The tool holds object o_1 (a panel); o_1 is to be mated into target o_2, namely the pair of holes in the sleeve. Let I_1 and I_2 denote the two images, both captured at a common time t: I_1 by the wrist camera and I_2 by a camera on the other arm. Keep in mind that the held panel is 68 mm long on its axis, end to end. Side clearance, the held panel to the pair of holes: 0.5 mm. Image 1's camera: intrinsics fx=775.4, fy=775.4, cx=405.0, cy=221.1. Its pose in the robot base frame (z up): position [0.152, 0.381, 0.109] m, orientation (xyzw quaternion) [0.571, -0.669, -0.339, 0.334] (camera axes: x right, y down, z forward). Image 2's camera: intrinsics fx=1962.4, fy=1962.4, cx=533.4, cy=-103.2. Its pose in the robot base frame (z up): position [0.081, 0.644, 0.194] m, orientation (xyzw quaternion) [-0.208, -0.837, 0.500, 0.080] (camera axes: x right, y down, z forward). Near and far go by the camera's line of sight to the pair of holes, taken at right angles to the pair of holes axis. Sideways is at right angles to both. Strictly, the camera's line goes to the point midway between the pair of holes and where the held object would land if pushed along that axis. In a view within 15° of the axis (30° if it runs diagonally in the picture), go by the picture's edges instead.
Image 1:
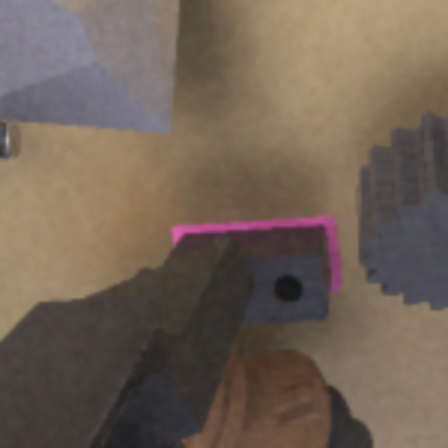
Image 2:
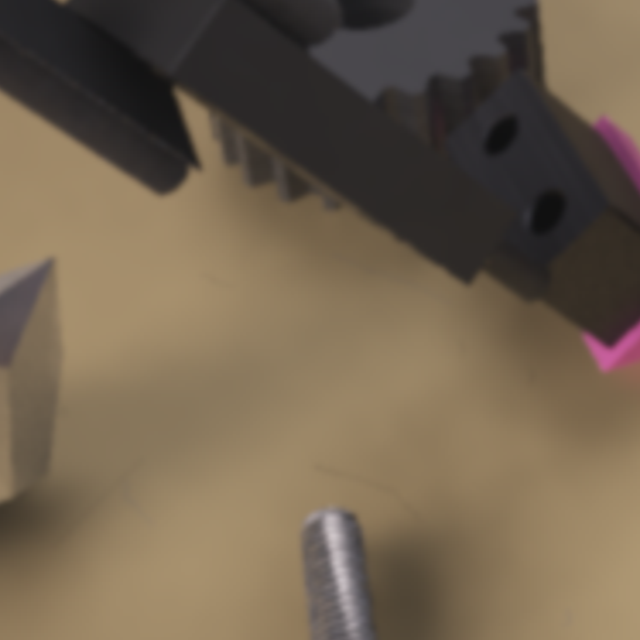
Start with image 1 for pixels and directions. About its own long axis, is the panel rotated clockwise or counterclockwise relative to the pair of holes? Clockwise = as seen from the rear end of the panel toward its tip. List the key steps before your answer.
Across its tip, its midline runs from x=181, y=251 to x=193, y=271
Matched to the pair of holes, that would run from x=185, y=250 to x=189, y=272
So it's rolled about 20° counterclockwise
=> counterclockwise
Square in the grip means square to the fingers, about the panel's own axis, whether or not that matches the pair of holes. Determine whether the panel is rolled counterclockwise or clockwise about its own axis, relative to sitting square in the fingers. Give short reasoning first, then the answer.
Across its tip, its midline runs from x=181, y=251 to x=193, y=271
Square in the fingers, that would run from x=185, y=250 to x=189, y=272
So it's rolled about 20° counterclockwise
=> counterclockwise
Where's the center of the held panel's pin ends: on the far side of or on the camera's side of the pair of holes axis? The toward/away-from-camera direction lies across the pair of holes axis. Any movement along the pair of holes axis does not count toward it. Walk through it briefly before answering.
Image 1: tip at x=187, y=261, pair of holes at x=245, y=292
Image 2: tip at x=497, y=261, pair of holes at x=521, y=172
Let g be the gap along the axis, d the offset away from image 1's camera, and s the offset to the right in image 1
s ≈ -14.9 mm
In image 1 it looks -2.3 mm out along the axis: 0.45 g + 0.89 d + 0.08 s = -2.3
In image 2 it looks -4.8 mm out along the axis: 0.79 g - 0.43 d + 0.44 s = -4.8
Solving: g = 1.2 mm, d = -1.9 mm
=> camera's side
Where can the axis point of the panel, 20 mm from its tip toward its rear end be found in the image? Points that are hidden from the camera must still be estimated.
x=164, y=299
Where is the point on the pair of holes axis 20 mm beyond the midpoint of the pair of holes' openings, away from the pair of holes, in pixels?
x=229, y=333
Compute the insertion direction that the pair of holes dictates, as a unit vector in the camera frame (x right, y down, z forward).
[-0.03, -0.34, 0.94]
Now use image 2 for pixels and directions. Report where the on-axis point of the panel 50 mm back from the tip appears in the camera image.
x=244, y=76
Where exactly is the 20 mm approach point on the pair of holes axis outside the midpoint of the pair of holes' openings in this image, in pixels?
x=431, y=101
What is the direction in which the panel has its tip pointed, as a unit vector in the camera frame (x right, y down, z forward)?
[0.62, 0.56, 0.55]
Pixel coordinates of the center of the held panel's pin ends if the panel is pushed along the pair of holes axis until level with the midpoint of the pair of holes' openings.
x=502, y=265
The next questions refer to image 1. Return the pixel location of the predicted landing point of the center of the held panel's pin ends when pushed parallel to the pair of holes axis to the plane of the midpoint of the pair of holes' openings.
x=188, y=259
